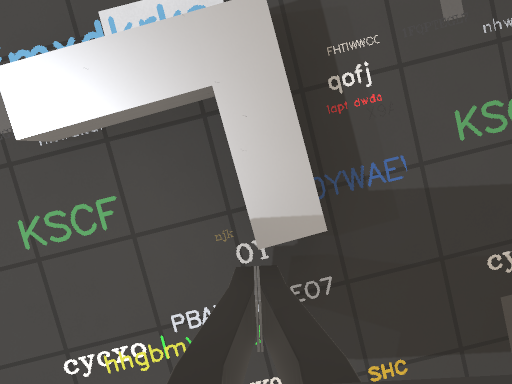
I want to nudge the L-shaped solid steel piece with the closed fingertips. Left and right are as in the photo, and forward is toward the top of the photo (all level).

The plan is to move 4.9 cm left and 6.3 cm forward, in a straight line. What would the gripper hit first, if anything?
The L-shaped solid steel piece

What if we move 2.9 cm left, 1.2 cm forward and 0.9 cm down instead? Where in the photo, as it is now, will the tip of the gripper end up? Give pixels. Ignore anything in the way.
[180, 250]

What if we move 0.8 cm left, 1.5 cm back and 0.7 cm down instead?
[236, 322]
